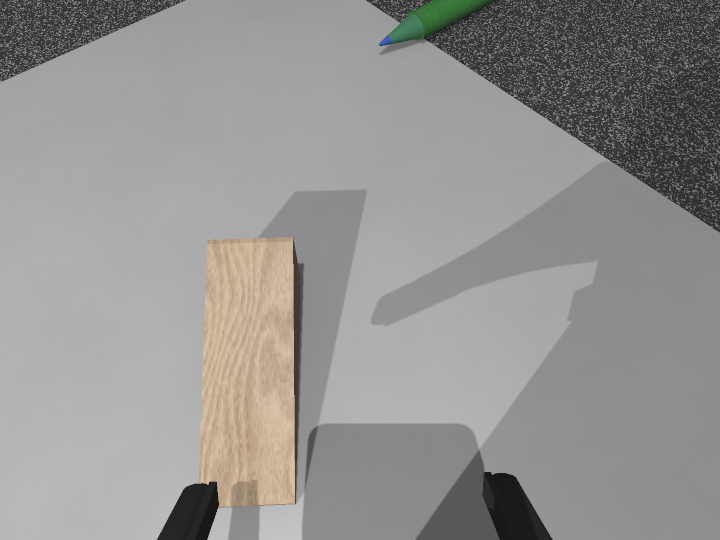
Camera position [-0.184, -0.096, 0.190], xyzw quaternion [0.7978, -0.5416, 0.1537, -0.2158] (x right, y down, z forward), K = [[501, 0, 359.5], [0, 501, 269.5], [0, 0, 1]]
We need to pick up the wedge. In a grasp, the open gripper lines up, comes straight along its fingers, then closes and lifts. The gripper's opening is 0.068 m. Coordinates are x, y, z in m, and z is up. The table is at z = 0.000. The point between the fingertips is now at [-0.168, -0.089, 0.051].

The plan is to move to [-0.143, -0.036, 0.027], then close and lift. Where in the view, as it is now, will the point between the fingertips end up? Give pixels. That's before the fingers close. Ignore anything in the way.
[235, 362]

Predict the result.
The fingers miss it, and close on air.

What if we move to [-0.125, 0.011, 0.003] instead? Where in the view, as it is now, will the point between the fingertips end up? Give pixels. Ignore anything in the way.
[168, 303]
